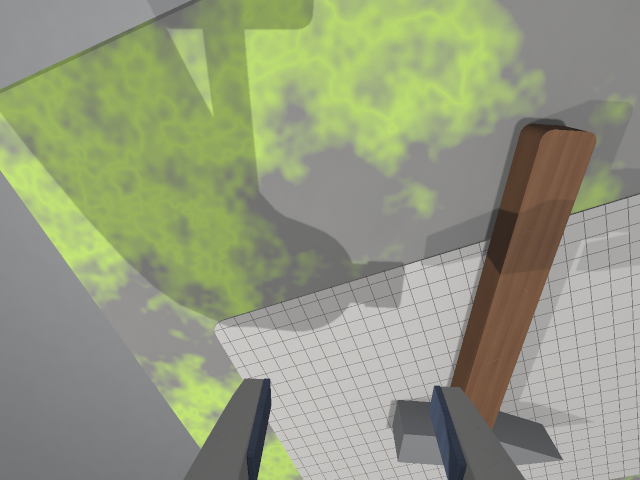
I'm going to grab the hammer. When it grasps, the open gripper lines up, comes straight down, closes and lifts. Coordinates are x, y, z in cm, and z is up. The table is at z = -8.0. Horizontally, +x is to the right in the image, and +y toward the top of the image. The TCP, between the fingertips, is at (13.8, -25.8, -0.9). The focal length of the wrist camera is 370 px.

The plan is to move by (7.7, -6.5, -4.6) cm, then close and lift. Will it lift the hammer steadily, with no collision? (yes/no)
no
